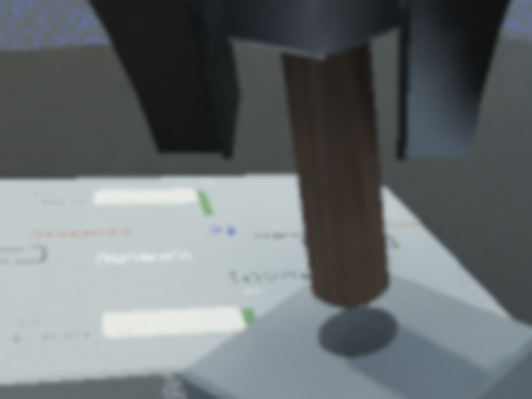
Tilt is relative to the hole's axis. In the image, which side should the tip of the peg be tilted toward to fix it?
Right
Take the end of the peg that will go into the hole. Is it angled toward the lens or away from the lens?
Toward the lens
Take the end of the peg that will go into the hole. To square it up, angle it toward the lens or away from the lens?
Away from the lens
